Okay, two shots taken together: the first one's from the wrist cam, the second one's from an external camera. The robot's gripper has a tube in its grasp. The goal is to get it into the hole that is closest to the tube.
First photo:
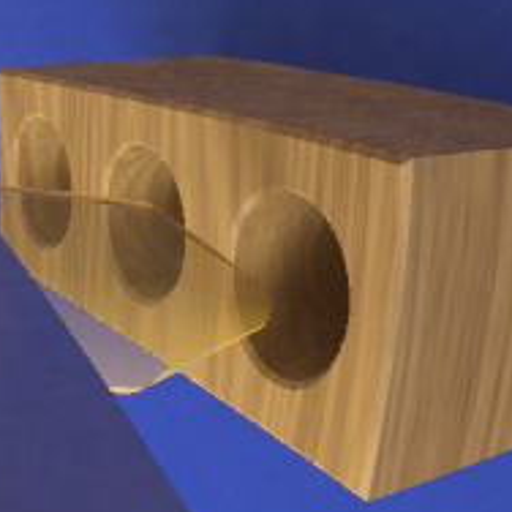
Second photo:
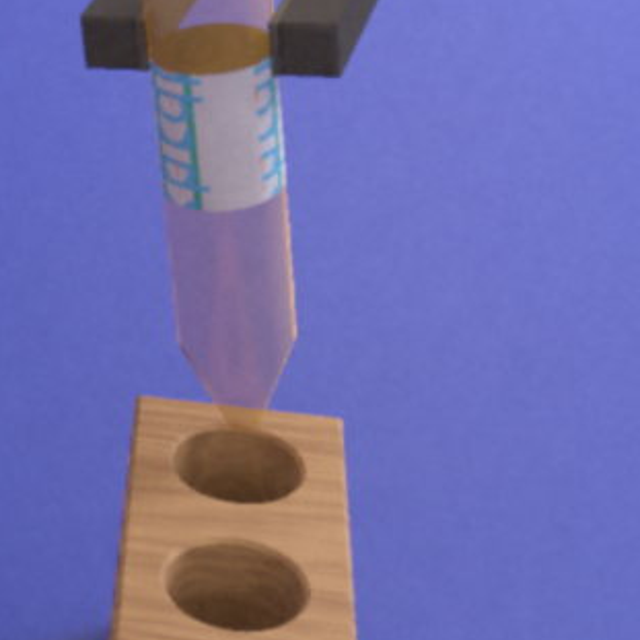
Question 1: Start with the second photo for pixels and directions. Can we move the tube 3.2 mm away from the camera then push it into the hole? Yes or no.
No. That move goes the wrong way. Tilt the tube's back end 11° right and 2° away from the camera, pivoting on its leading end. Move the tube 3.2 mm toward the camera. Then guide it straight in.
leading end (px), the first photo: (257, 306)
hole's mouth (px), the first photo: (283, 287)
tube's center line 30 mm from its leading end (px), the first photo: (60, 291)
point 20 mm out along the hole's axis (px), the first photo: (164, 308)
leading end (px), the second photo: (244, 423)
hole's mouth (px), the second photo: (237, 463)
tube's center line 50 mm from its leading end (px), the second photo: (224, 197)
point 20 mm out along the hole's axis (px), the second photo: (249, 375)
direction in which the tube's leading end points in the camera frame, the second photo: [0.11, 0.88, 0.45]
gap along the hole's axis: 7.1 mm
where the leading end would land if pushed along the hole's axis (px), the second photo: (240, 454)
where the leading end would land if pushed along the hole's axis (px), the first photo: (297, 299)
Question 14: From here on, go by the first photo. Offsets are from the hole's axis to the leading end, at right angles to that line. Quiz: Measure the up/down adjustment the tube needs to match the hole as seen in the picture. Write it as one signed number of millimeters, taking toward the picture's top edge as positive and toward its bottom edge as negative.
+1.8 mm
